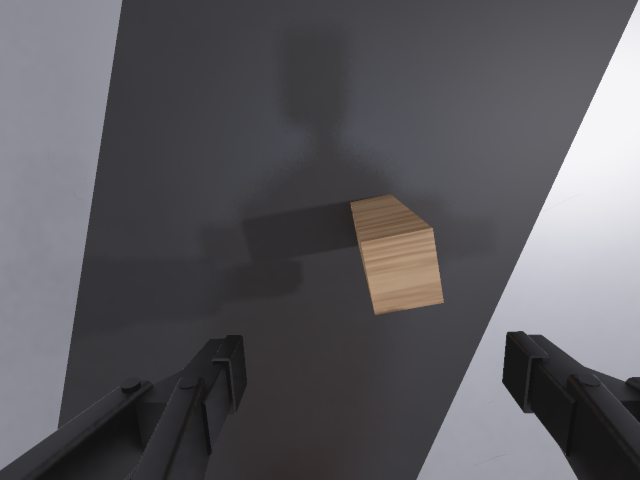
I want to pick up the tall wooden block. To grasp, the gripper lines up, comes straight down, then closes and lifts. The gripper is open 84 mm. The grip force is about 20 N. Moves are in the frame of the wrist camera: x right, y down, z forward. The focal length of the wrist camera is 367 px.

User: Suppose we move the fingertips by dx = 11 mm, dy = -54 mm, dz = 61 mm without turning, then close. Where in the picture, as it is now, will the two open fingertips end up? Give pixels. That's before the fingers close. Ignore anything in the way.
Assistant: (292, 211) and (463, 205)

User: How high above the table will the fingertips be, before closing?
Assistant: 60 mm

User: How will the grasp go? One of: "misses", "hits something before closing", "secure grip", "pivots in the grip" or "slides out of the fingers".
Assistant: secure grip
